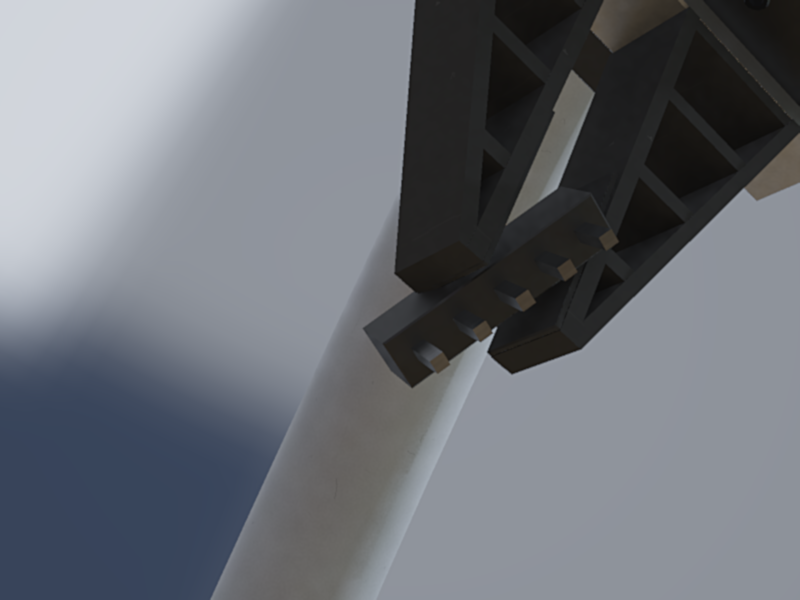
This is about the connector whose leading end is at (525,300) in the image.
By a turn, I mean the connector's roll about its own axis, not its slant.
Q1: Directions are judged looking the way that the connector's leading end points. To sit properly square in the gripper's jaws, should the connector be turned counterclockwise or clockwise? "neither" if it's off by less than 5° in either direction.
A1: clockwise
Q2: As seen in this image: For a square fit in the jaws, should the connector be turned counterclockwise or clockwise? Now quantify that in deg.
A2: counterclockwise, 16°
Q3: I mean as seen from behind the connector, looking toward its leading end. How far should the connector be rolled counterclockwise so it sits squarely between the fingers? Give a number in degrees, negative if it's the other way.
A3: -16
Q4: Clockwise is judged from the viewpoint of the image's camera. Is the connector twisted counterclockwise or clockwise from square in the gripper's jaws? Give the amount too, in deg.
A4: clockwise, 16°
